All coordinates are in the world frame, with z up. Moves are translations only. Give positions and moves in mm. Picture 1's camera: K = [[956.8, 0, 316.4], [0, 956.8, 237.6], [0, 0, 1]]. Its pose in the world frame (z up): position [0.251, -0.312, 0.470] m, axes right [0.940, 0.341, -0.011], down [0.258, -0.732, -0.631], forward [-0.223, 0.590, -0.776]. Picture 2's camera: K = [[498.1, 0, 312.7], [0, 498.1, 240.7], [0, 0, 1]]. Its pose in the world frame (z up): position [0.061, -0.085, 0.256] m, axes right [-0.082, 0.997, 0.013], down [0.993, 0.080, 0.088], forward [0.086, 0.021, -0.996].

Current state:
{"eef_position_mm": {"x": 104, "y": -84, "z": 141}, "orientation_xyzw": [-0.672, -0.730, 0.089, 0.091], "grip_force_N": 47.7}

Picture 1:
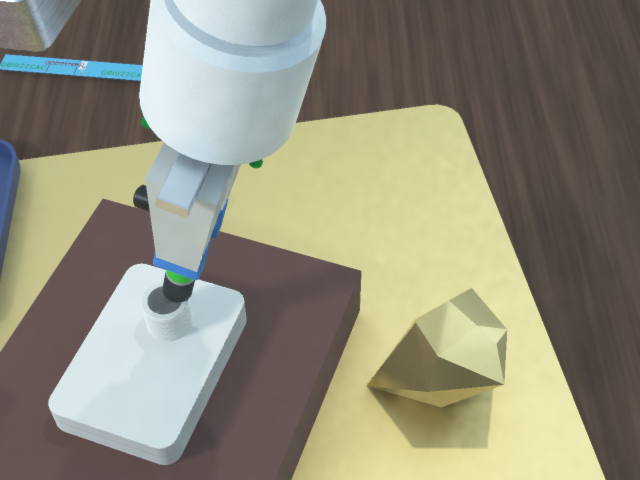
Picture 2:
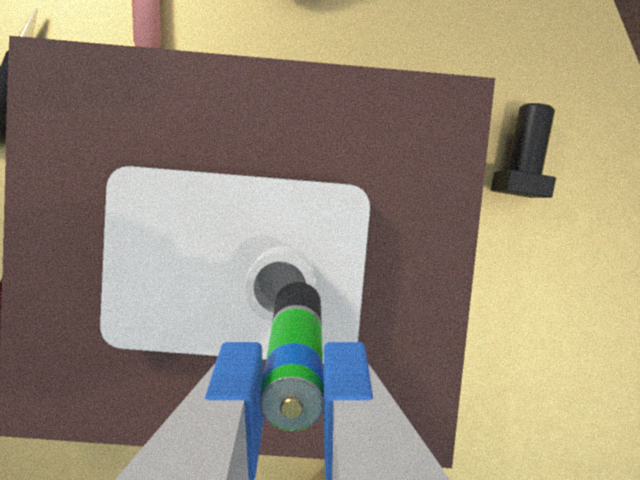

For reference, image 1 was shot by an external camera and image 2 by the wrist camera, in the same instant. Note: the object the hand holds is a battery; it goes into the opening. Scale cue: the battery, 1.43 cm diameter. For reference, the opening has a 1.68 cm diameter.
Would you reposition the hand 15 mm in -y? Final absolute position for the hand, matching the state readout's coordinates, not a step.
{"x": 104, "y": -99, "z": 141}
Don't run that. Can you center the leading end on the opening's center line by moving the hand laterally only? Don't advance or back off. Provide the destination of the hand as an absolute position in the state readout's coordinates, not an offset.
{"x": 100, "y": -90, "z": 141}
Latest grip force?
47.7 N
